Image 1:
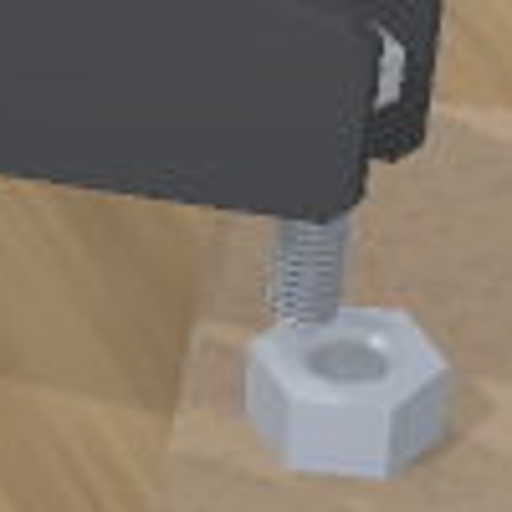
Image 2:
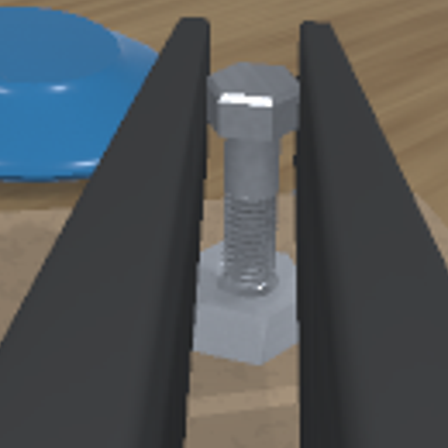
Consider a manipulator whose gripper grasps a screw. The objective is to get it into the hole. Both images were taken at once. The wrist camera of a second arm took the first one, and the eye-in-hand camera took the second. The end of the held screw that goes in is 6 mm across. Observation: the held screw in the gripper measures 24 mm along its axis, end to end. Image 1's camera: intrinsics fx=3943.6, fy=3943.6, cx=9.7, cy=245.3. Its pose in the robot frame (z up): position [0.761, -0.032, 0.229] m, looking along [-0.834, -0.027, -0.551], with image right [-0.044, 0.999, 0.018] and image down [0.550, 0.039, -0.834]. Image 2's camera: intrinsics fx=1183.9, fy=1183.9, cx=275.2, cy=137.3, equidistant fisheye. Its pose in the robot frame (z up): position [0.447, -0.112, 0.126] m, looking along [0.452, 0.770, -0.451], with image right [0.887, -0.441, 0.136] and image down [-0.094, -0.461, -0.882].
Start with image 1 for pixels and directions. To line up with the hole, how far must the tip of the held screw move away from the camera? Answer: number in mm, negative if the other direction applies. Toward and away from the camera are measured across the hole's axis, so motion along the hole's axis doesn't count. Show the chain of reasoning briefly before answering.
Image 1: tip at (302,308), hole at (348,354)
Image 2: tip at (248,276), hole at (244,277)
Let g be the gap along the axis, d the offset away from image 1's camera, and s the offset to the right in image 1
s ≈ -3.9 mm
In image 1 it looks 3.3 mm out along the axis: 0.82 g + 0.57 d = 3.3
In image 2 it looks 0.4 mm across the axis (right is positive): -0.9 d - 0.44 s = 0.4
Solving: g = 3.0 mm, d = 1.5 mm
So: -1.5

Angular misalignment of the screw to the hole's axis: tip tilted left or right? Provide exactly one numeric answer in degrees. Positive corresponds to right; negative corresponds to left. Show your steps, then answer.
Tip at (302,308)
10 mm back along its center line: (315,196)
If it were straight, that would be at (310,202)
The difference has a component of 5.3 px right
At about 12.89 px/mm, that's 5.3 / 12.89 = 0.4 mm
Its top leans asin(0.4 / 10) = 2° that way, so its tip points left
So: -2

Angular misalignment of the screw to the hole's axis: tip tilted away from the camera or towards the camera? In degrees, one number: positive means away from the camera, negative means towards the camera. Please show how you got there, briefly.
If it were straight, the screw would be seen about 56° from end-on
It's seen about 61° from end-on
Its top leans 61 - 56 = 5° away from the camera, so its tip points towards the camera
So: -5

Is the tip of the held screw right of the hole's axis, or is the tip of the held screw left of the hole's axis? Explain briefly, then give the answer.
Tip at (302,308), hole at (348,354)
Gap along the axis ≈ 3.0 mm
Pushed straight in, it lands at (300,340)
Its miss has a component of 49.3 px left
Scale that way ≈ 12.65 px/mm
Offset = 49.3 / 12.65 = 3.9 mm
So: left
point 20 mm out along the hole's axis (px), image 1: (365,139)
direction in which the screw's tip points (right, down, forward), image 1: [-0.07, 0.88, 0.48]
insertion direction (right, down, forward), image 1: [-0.02, 0.83, 0.55]
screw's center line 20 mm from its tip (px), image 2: (253,114)
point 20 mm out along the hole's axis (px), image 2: (267,124)
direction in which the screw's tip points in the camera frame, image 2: [-0.04, 0.89, 0.45]
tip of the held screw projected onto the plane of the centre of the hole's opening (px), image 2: (245,298)
